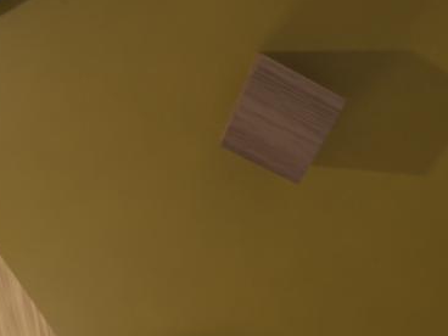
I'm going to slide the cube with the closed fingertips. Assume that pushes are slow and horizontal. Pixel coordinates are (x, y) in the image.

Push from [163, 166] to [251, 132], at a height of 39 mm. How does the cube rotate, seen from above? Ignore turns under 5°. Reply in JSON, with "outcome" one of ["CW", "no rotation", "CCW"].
{"outcome": "no rotation"}
